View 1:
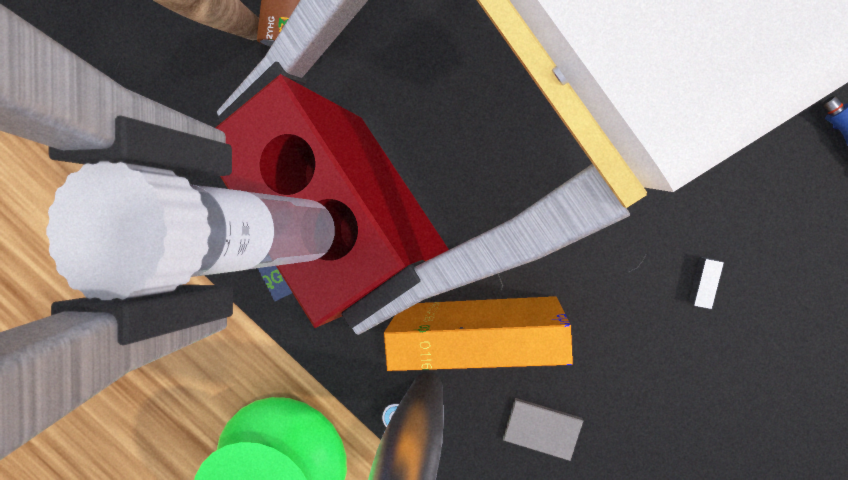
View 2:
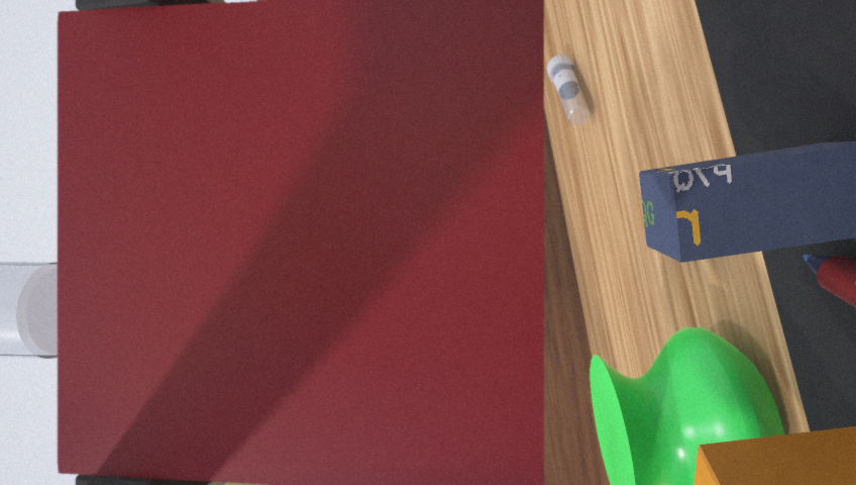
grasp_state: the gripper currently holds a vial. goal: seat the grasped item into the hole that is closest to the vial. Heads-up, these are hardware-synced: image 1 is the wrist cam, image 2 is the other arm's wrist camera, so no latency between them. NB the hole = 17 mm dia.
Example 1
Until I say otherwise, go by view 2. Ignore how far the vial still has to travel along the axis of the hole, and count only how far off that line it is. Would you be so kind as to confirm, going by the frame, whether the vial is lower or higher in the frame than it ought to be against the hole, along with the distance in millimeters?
Higher, 1.2 mm

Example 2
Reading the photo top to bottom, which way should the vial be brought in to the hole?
Toward the bottom

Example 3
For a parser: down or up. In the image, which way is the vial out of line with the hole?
up

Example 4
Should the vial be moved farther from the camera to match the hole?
No
